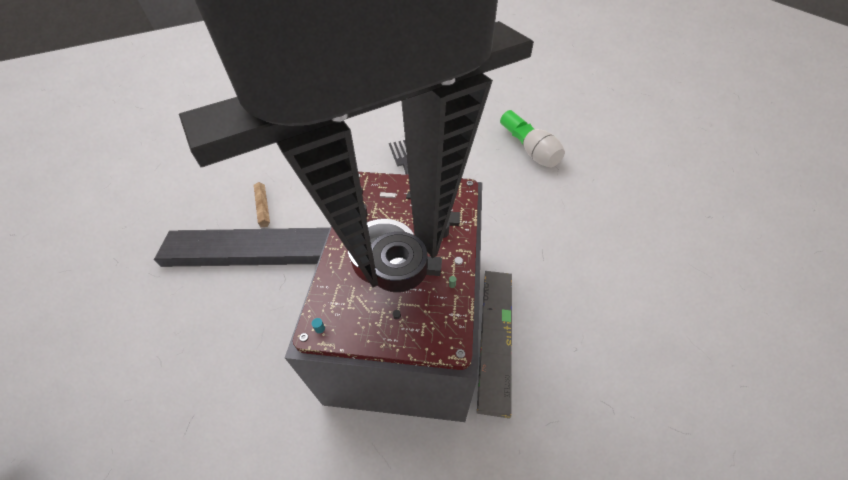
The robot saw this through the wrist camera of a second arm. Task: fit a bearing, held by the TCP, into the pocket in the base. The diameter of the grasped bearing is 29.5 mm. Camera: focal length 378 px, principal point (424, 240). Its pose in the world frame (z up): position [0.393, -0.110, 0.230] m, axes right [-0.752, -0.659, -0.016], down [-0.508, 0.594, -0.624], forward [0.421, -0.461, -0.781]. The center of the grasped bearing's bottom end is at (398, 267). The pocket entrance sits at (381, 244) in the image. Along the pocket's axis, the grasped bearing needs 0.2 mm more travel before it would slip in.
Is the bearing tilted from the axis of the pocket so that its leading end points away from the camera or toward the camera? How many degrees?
toward, 0.1°

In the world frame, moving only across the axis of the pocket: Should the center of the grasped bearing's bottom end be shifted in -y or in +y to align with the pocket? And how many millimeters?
-y, 5 mm

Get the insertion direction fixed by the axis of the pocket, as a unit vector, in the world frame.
[0.00, 0.00, -1.00]

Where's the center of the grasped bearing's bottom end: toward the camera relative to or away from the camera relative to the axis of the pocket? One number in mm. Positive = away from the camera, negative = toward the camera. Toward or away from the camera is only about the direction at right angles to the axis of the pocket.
-16

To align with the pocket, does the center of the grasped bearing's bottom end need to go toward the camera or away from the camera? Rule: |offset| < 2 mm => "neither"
away

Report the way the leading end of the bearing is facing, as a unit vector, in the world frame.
[0.00, 0.00, -1.00]

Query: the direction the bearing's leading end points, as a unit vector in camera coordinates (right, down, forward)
[0.01, 0.63, 0.78]

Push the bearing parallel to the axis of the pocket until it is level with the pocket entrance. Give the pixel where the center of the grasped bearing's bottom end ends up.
(398, 267)

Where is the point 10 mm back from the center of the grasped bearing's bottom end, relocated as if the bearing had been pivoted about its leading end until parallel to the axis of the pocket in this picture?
(397, 255)
